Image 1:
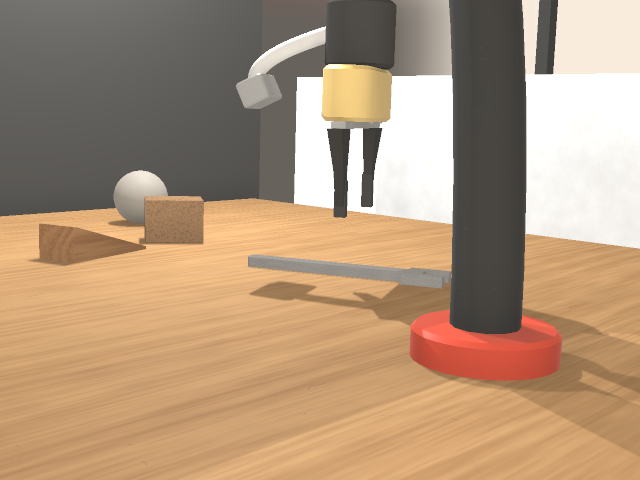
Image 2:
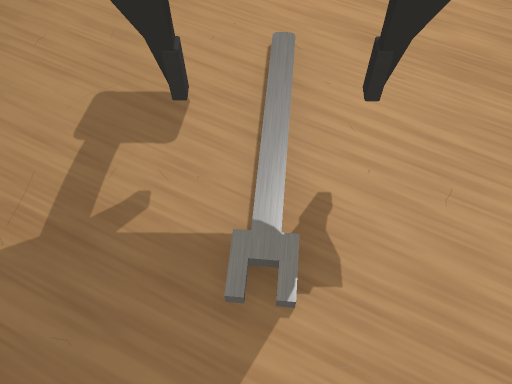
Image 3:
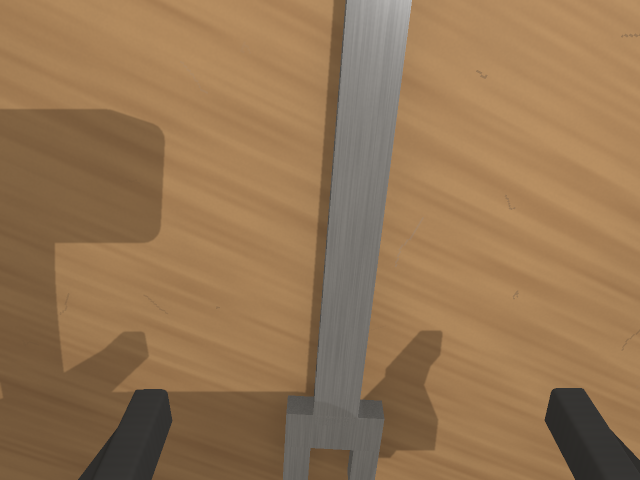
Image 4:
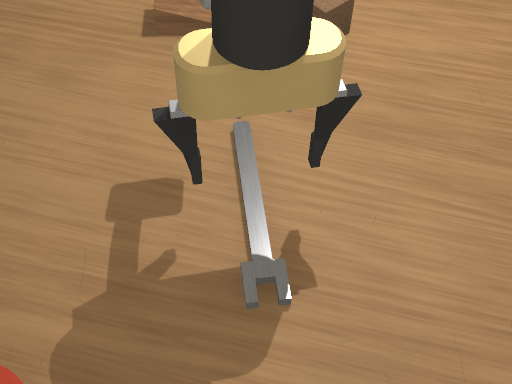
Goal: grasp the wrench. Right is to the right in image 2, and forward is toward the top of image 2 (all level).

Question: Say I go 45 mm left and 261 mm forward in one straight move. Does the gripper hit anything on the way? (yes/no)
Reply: no
